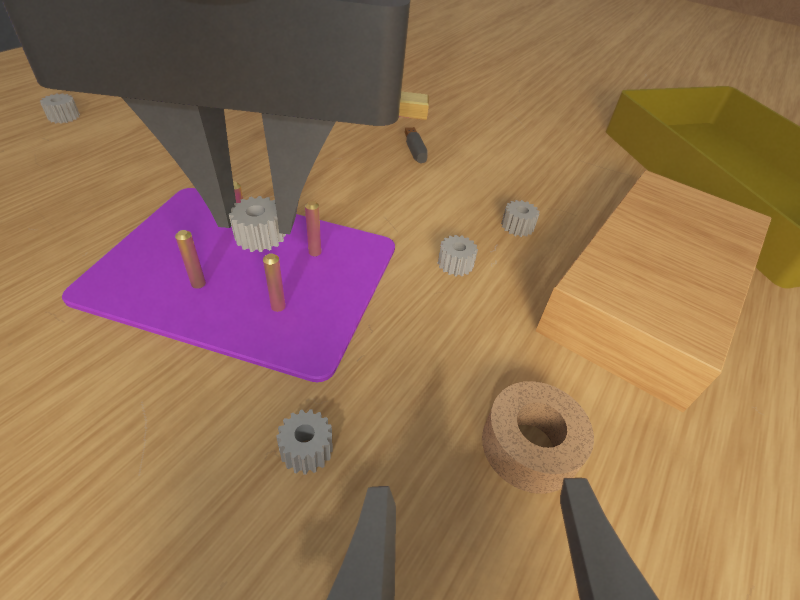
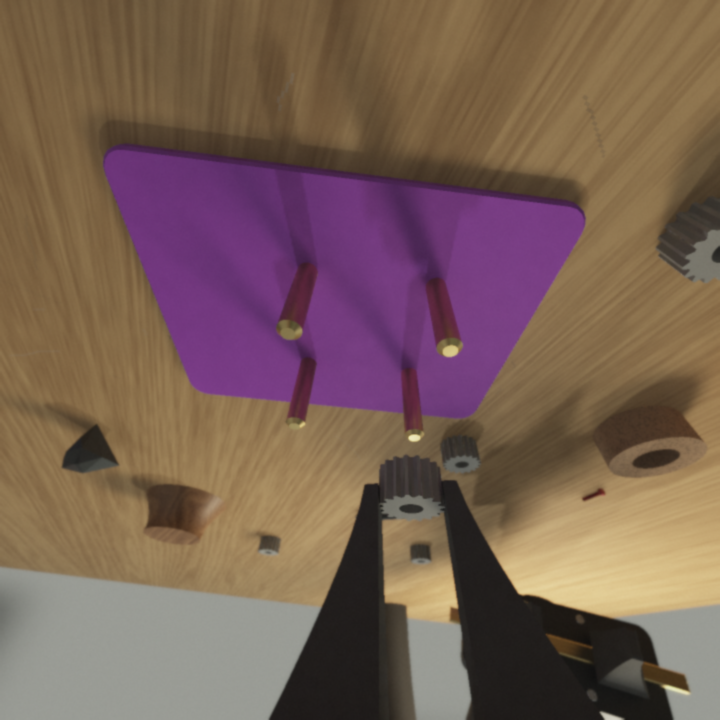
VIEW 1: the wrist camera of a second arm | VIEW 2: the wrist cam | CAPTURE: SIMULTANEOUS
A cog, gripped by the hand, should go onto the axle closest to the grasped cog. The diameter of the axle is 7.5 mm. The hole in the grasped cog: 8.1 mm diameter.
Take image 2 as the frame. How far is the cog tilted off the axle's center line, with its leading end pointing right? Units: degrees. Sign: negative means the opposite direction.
1
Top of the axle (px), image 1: [270, 256]
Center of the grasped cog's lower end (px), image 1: [260, 236]
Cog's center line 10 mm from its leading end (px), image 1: [256, 218]
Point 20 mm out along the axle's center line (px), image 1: [265, 222]
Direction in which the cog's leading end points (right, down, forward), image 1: [-0.05, 0.69, 0.72]
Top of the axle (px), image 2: [414, 438]
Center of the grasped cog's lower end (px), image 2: [409, 469]
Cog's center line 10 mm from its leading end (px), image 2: [410, 497]
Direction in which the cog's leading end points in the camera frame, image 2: [0.07, -0.70, 0.71]
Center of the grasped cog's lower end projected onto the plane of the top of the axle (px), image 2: [407, 439]
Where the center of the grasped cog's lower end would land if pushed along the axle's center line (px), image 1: [264, 257]
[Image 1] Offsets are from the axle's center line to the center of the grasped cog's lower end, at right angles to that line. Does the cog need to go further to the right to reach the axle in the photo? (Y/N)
Y
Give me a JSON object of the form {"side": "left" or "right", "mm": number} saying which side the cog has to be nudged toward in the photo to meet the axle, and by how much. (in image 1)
{"side": "right", "mm": 3}
